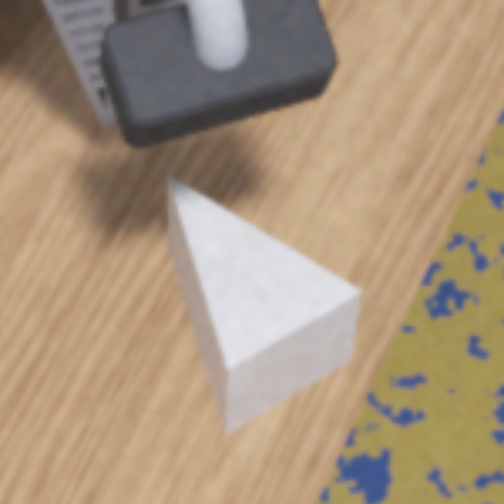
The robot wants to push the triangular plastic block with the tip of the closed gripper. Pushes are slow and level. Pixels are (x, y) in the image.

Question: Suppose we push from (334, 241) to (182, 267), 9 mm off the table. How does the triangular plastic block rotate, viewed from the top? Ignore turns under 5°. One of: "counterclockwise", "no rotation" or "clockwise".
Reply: counterclockwise
